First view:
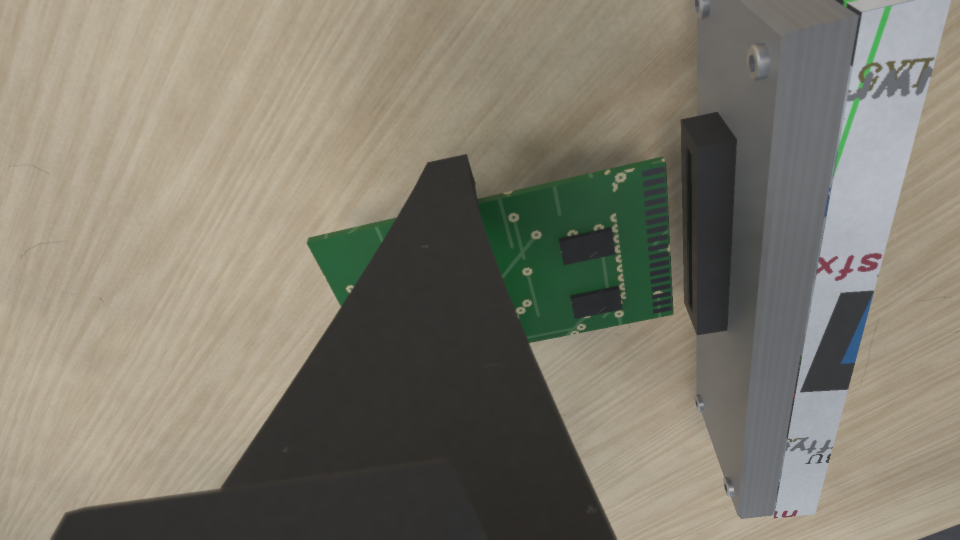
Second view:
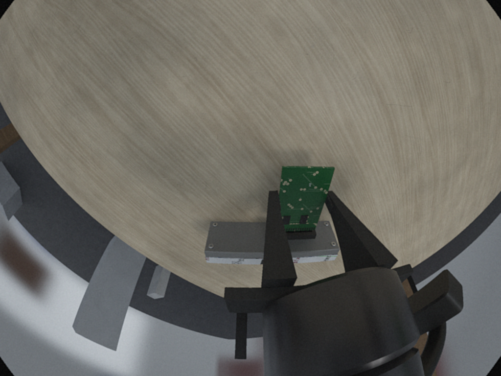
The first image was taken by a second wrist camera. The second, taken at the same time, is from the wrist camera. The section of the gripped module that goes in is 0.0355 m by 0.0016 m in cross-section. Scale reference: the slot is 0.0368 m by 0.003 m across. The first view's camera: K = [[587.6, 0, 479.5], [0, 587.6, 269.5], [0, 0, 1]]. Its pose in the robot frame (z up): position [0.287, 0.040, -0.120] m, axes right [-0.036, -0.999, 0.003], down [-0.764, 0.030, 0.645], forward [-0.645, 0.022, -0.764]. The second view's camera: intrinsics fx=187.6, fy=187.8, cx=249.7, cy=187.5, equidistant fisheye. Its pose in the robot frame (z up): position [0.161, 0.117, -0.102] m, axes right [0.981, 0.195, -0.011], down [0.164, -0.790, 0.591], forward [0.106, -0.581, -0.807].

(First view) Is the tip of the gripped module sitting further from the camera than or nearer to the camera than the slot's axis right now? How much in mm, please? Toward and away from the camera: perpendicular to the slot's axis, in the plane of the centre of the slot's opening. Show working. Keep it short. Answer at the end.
The first view: tip at (669, 243), slot at (689, 237)
The second view: tip at (295, 230), slot at (291, 231)
Let g be the gap along the axis, d the offset away from the first view's camera, and s the offset downward in the first view
s ≈ 0.4 mm
In the first view it looks 3.6 mm out along the axis: 0.98 g + 0.2 d = 3.6
In the second view it looks 2.6 mm across the axis (right is positive): -0.85 d - 0.52 s = 2.6
Solving: g = 4.3 mm, d = -3.3 mm
Final answer: 3.3 mm nearer
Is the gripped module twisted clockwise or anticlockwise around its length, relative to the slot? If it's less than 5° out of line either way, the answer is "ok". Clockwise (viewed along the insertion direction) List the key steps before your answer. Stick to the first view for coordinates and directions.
Across its tip, its midline runs from (664, 158) to (672, 312)
Matched to the slot, that would run from (665, 159) to (672, 311)
So it's rolled about 1° anticlockwise
Final answer: ok
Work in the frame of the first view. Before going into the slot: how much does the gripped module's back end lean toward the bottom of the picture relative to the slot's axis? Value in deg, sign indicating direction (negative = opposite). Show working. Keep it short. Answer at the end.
Tip at (669, 243)
20 mm back along its center line: (560, 266)
If it were straight, that would be at (559, 262)
The difference has a component of 3.2 px toward the bottom of the picture
At about 5.38 px/mm, that's 3.2 / 5.38 = 0.6 mm
Its back end leans asin(0.6 / 20) = 2° that way, so its tip points toward the top of the picture
Final answer: 2
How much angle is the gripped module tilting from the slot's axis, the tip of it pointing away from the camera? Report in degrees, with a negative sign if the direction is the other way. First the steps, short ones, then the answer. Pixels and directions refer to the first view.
If it were straight, the gripped module would be seen about 80° from end-on
It's seen about 79° from end-on
Its back end leans 80 - 79 = 1° nearer to the camera, so its tip points further from the camera
Final answer: 1
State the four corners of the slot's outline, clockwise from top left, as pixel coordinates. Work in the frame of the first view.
(686, 146), (691, 155), (692, 312), (688, 302)
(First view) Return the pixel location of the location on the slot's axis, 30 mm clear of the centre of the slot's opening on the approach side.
(530, 266)
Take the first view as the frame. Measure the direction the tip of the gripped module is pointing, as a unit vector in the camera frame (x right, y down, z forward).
[0.97, -0.21, -0.12]
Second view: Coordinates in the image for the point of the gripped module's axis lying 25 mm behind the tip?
(300, 209)
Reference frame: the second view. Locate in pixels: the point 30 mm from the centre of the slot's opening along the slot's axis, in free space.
(297, 205)
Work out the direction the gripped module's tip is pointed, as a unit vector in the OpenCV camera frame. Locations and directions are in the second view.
[0.01, 0.78, 0.62]
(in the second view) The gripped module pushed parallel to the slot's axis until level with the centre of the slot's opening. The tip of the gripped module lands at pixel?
(294, 233)
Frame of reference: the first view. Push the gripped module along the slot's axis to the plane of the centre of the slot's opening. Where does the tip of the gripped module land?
(693, 238)
